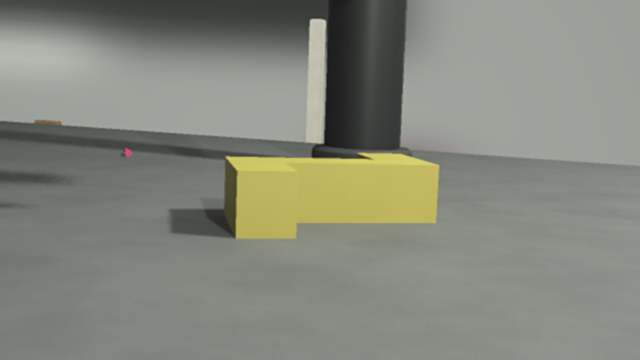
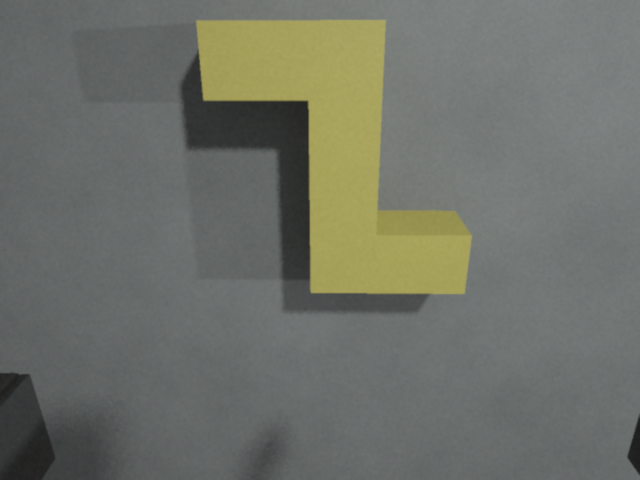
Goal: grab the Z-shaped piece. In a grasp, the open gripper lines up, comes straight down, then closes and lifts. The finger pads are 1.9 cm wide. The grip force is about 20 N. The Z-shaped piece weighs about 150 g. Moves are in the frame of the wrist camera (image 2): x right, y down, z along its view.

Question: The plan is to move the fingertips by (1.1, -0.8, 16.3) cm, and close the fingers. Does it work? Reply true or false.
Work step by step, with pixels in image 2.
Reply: Open fingertips: (246, 285) and (448, 283)
Their height above the table: 1.0 cm
Way in: a finger hits the Z-shaped piece at (460, 293).
Answer: false

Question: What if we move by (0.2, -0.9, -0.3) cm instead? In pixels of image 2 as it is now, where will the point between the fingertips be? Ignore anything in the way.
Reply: (349, 365)

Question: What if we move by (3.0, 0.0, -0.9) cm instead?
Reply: (540, 437)
